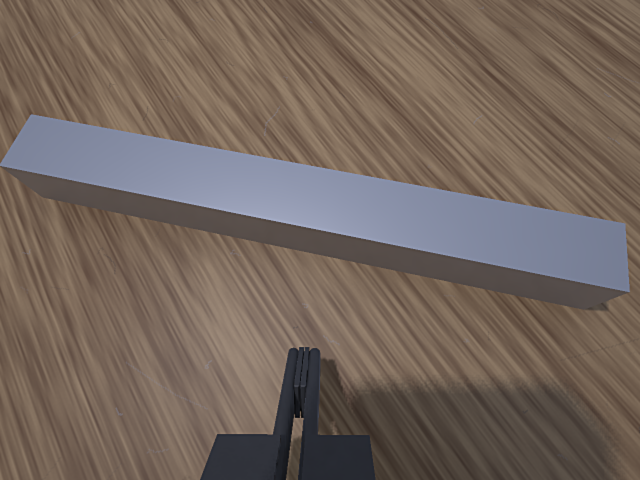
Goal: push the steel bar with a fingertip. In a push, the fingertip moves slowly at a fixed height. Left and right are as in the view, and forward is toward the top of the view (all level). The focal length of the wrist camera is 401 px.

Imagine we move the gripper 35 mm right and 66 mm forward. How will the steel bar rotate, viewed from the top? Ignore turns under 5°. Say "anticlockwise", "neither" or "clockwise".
anticlockwise

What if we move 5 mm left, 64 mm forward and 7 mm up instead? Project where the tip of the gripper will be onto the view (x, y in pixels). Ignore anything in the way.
(291, 168)
